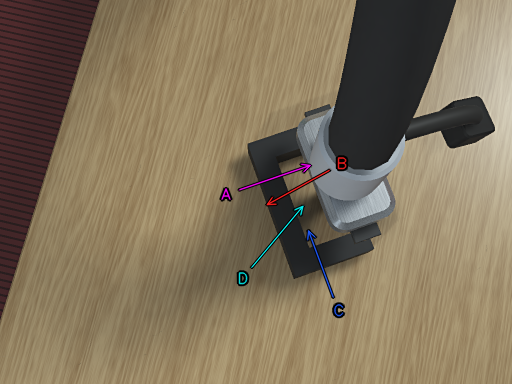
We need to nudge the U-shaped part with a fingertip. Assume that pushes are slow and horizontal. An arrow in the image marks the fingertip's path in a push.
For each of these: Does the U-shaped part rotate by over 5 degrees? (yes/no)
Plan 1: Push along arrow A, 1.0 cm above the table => yes
